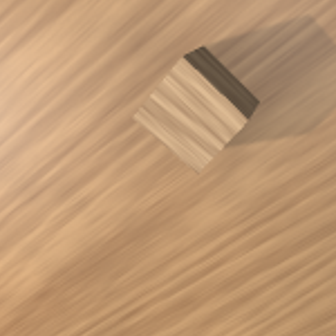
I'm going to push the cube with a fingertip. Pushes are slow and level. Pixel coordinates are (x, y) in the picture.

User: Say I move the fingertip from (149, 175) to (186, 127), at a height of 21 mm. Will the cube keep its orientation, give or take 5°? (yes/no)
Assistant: yes
